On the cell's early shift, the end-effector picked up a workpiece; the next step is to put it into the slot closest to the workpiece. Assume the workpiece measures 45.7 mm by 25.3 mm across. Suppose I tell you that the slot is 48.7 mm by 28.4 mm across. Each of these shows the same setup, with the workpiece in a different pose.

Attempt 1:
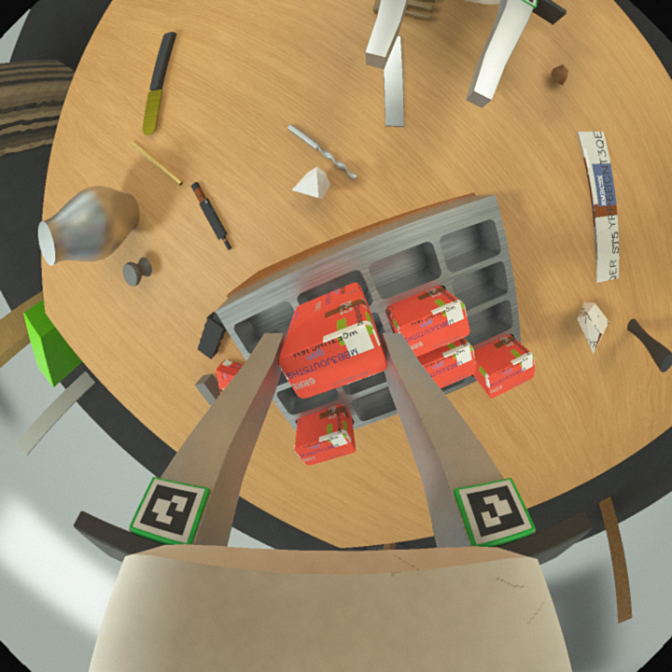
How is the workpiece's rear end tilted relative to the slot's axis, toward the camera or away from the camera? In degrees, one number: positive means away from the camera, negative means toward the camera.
1
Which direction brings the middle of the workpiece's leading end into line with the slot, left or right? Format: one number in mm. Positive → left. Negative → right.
-2
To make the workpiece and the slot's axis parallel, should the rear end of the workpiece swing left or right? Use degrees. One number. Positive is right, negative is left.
2
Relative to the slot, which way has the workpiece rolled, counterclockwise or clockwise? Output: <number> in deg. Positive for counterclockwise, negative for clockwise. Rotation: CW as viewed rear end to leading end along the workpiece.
0
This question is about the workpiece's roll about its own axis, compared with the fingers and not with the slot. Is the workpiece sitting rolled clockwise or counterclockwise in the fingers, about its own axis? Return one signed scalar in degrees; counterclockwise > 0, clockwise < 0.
23
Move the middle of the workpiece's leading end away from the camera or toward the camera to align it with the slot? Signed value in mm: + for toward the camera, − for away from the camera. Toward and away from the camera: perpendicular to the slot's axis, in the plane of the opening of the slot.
4
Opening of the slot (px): (335, 299)

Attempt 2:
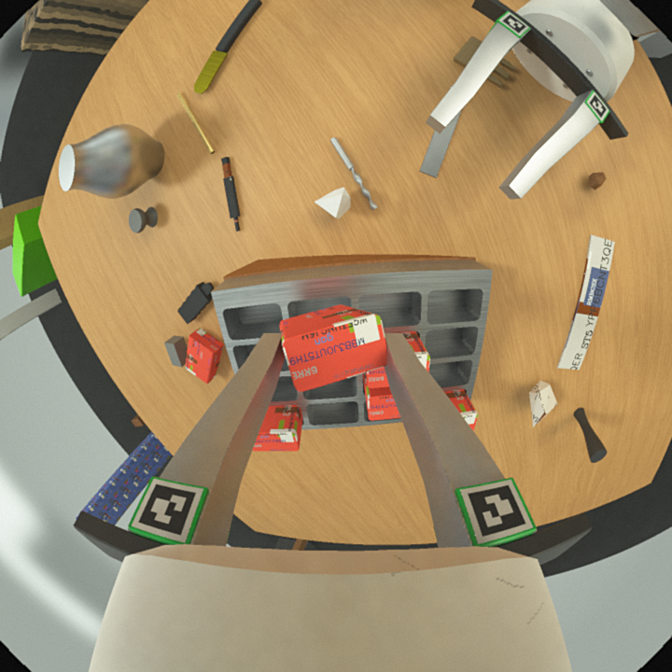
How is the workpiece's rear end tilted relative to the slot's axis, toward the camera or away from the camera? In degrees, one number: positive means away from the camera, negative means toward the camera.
-18
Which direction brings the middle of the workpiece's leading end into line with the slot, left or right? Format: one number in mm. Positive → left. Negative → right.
-2
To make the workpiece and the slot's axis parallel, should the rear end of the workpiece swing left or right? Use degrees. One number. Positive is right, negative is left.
-10
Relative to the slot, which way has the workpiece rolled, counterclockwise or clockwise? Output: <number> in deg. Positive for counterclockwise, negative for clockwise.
7
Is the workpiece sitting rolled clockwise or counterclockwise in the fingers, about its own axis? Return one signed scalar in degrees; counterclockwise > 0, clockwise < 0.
14
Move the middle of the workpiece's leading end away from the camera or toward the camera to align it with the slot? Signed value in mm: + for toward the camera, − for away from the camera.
-1
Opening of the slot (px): (320, 316)

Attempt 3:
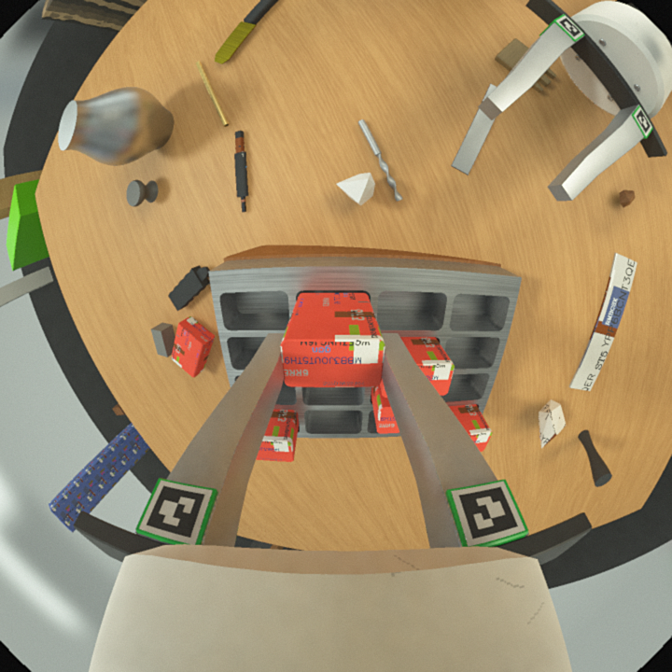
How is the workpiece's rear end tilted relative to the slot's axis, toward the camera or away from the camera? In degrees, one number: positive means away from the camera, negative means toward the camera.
0
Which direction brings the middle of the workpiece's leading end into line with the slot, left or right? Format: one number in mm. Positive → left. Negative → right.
0
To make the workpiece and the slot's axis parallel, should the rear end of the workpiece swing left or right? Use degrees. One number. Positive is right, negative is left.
0
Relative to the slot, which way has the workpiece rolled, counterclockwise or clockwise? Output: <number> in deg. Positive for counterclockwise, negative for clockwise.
0
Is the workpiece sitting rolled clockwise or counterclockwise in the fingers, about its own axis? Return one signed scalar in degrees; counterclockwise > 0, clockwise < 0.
0
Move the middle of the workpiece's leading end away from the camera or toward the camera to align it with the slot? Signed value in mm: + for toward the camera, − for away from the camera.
0
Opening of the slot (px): (333, 310)
